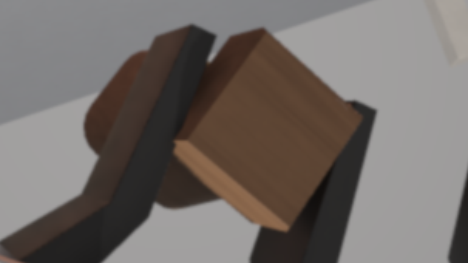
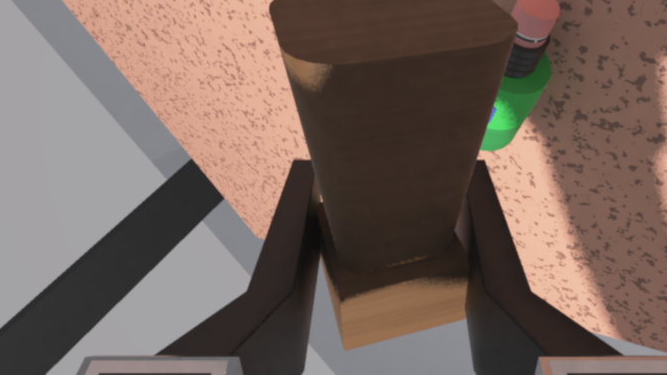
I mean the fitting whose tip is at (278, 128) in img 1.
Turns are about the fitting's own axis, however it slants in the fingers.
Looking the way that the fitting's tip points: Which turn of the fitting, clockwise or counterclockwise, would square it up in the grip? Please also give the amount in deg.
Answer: clockwise, 17°
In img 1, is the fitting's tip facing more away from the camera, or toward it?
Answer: toward
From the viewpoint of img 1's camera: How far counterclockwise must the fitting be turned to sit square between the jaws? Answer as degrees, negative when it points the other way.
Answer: 17
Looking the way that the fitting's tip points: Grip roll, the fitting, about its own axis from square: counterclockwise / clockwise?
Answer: counterclockwise
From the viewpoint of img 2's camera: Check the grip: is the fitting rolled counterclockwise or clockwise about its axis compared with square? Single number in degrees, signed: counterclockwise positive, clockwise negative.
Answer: 17
